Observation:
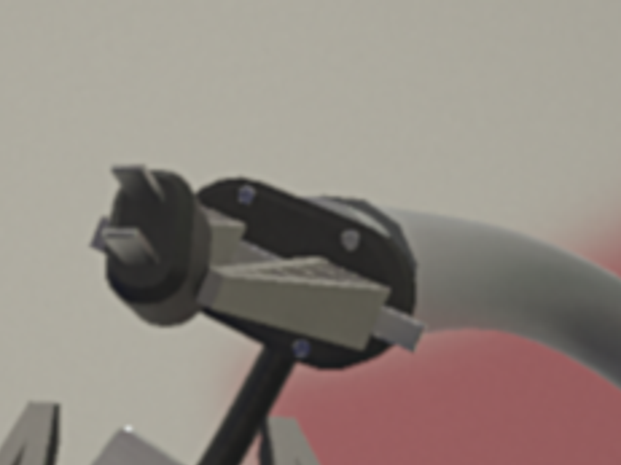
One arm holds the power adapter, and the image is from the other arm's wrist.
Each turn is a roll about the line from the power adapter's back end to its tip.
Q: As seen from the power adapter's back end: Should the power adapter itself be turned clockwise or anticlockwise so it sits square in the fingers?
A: Anticlockwise
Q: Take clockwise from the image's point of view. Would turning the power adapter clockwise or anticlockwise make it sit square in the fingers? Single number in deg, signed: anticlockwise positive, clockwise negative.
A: -25
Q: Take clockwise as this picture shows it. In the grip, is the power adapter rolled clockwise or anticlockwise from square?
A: Anticlockwise
